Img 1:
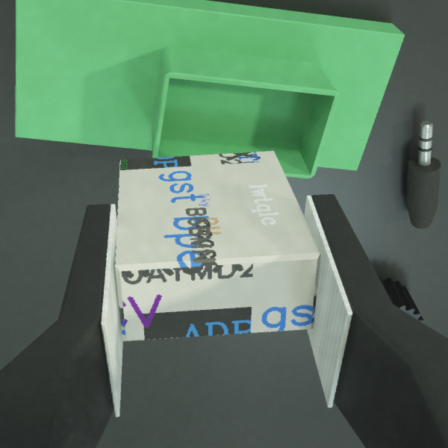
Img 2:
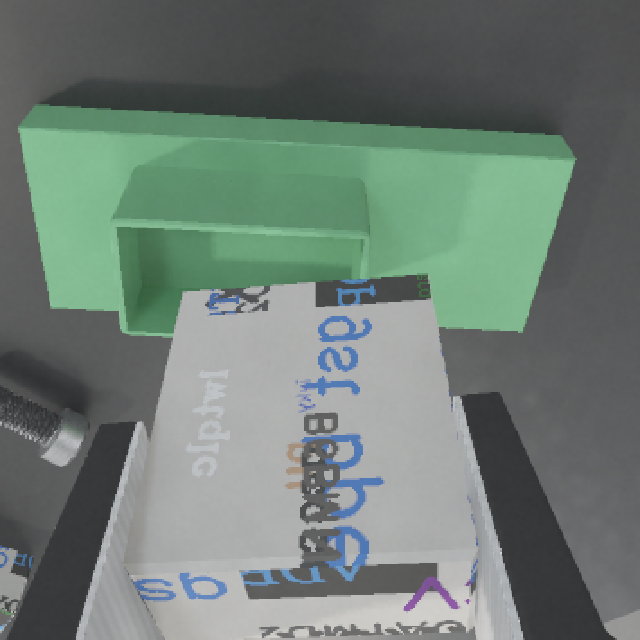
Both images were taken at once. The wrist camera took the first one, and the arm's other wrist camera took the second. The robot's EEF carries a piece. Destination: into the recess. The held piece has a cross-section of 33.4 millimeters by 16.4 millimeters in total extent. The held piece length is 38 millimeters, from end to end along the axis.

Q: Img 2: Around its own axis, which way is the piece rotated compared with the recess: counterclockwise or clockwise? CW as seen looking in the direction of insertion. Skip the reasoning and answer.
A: counterclockwise
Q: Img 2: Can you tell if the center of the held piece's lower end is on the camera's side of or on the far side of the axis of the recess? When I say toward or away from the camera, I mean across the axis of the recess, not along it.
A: camera's side
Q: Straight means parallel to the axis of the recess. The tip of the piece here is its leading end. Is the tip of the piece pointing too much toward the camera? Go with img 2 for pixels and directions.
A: Yes
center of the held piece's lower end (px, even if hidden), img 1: (197, 186)
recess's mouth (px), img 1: (243, 129)
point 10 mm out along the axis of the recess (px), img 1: (250, 150)
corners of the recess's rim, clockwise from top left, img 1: (169, 77), (334, 96), (310, 175), (157, 160)
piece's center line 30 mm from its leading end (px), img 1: (213, 270)
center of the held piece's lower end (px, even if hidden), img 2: (310, 321)
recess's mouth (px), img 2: (240, 287)
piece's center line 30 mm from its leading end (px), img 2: (308, 523)
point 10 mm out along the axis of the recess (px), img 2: (234, 328)
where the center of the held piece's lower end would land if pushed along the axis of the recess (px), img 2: (310, 255)
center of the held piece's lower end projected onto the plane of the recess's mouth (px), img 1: (192, 151)
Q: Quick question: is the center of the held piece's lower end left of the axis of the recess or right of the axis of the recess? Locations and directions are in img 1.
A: left
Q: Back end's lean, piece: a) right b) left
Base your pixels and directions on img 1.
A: a
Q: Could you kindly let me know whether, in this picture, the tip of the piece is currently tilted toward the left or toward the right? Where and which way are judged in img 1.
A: The tip is tilted toward the left.
